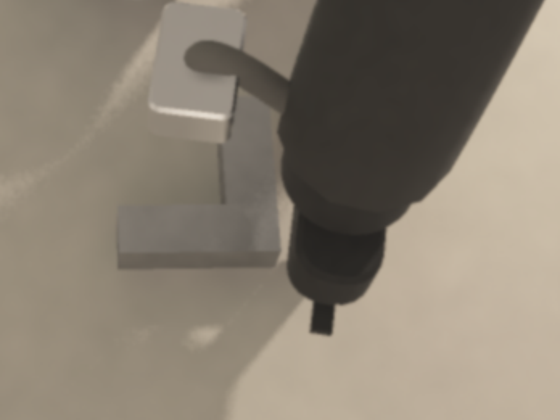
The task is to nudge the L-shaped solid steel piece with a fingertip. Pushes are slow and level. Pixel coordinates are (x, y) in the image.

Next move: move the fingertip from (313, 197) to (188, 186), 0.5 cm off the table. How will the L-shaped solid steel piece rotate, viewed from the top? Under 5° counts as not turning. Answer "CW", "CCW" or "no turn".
CCW
